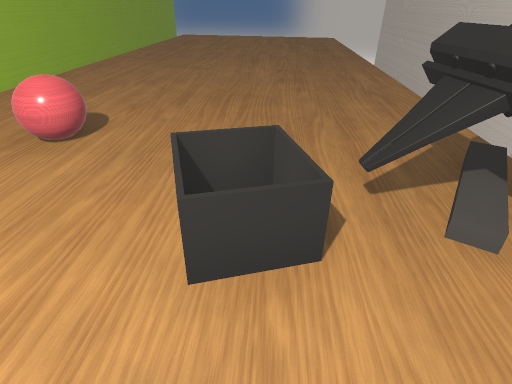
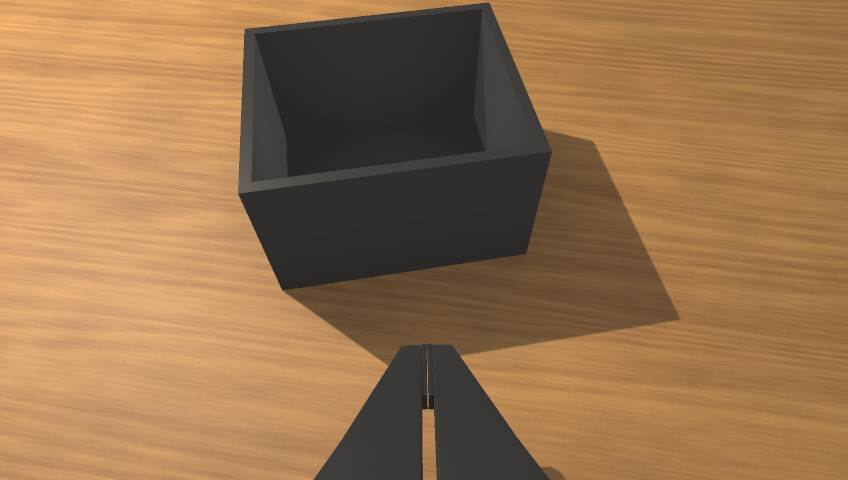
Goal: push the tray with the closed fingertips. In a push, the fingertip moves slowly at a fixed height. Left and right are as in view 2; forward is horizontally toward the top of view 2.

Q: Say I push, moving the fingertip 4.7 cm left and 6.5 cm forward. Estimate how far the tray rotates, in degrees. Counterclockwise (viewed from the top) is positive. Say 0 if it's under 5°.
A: -17
